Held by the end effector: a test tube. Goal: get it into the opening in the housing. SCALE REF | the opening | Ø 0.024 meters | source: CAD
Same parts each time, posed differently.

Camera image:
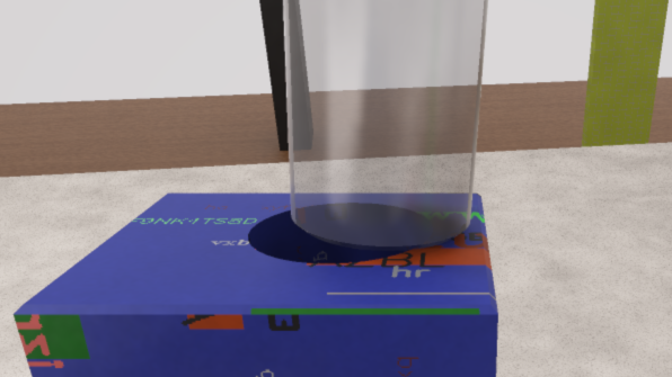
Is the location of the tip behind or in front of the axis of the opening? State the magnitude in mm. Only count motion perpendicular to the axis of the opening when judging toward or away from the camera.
0.2 mm behind
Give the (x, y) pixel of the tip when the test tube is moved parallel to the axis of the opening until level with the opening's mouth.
(382, 227)
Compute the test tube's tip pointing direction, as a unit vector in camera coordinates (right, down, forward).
[-0.06, 0.90, 0.43]

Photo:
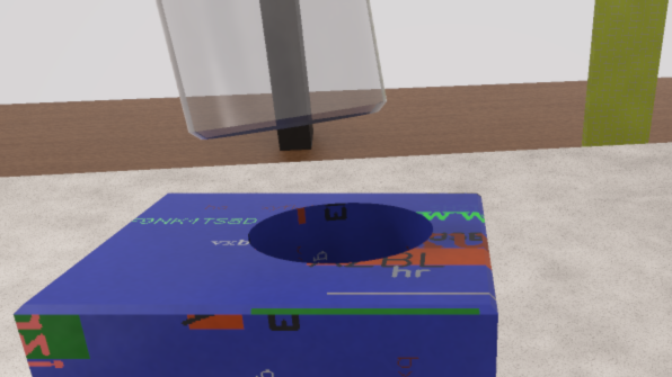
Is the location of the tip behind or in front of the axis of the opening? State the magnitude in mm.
1.4 mm in front
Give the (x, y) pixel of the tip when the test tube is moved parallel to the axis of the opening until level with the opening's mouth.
(302, 235)
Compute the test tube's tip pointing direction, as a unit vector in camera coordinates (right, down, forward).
[0.15, 0.94, 0.30]

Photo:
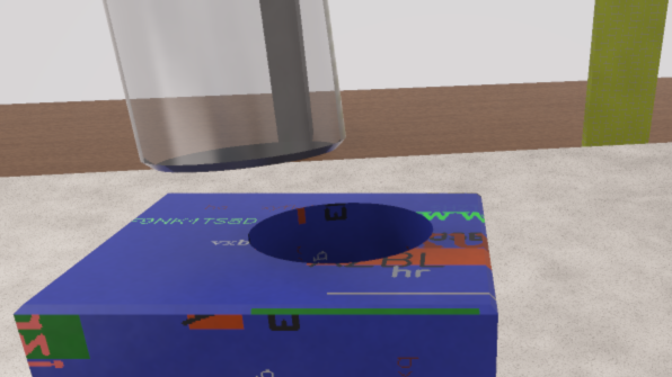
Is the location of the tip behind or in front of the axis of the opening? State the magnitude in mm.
2.9 mm in front
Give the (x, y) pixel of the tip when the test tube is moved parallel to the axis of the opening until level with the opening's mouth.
(258, 243)
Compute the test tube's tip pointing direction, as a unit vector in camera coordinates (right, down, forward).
[0.08, 0.93, 0.36]

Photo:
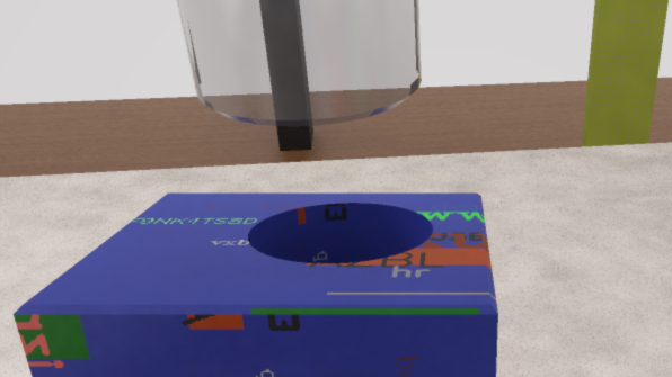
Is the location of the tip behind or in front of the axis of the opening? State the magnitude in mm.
9.5 mm in front
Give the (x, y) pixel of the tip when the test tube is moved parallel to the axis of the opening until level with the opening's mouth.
(326, 256)
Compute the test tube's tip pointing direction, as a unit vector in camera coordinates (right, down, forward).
[0.01, 0.82, 0.57]

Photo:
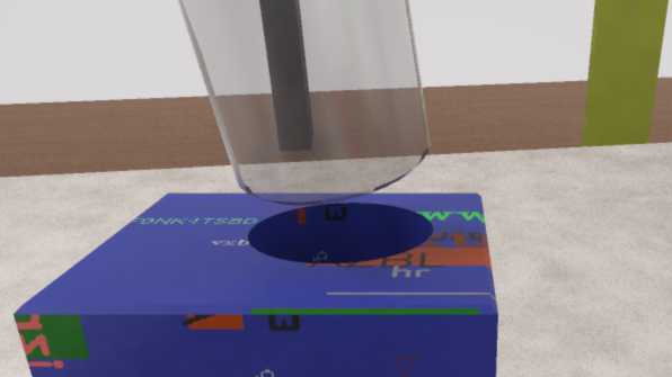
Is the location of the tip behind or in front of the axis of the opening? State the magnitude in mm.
3.7 mm in front
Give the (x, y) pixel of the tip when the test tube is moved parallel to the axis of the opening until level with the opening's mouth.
(341, 239)
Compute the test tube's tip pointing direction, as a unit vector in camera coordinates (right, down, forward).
[0.12, 0.81, 0.57]

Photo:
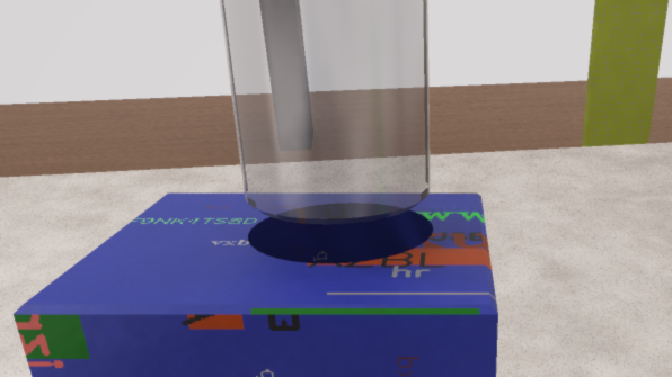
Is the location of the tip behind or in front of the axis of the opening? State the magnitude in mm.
0.0 mm
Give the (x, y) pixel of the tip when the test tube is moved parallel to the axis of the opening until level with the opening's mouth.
(341, 229)
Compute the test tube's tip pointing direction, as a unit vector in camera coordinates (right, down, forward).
[0.00, 0.90, 0.43]

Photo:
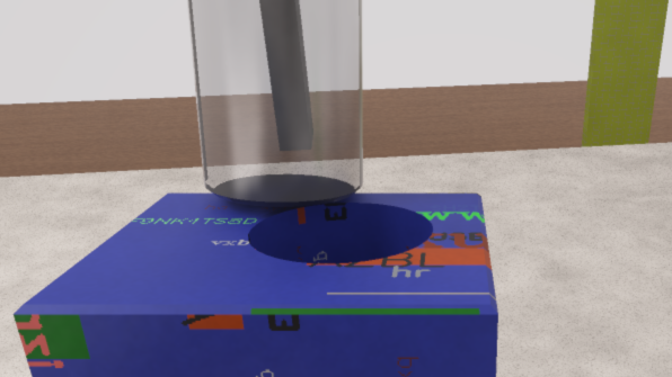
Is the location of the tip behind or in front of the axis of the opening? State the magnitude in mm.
18.2 mm behind
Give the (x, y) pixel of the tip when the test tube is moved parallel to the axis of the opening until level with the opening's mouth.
(286, 194)
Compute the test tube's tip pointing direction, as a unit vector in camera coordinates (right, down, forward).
[-0.04, 0.92, 0.39]

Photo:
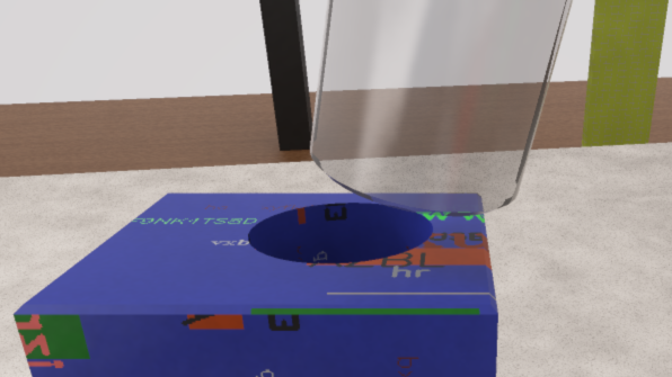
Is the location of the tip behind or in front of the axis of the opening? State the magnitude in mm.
11.3 mm in front
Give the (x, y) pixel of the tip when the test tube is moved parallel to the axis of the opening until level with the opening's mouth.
(416, 258)
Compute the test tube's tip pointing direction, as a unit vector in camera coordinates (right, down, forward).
[-0.21, 0.84, 0.50]
